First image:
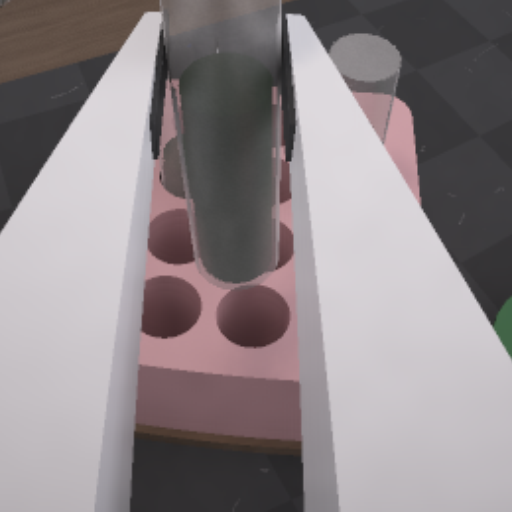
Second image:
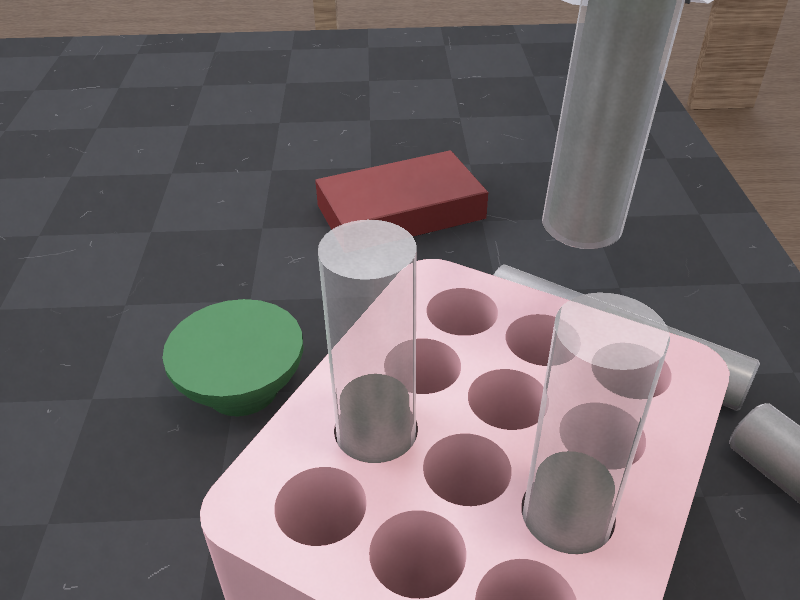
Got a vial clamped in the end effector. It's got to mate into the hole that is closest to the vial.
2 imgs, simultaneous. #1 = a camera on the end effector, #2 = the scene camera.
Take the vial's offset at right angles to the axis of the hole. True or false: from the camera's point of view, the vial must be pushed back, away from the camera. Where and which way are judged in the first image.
True

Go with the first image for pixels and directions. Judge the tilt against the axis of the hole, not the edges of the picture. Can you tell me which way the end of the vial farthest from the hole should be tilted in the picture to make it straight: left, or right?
Right

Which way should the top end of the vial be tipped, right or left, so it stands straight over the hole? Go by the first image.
It should be tipped right.

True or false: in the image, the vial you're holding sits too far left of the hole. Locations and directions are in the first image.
True
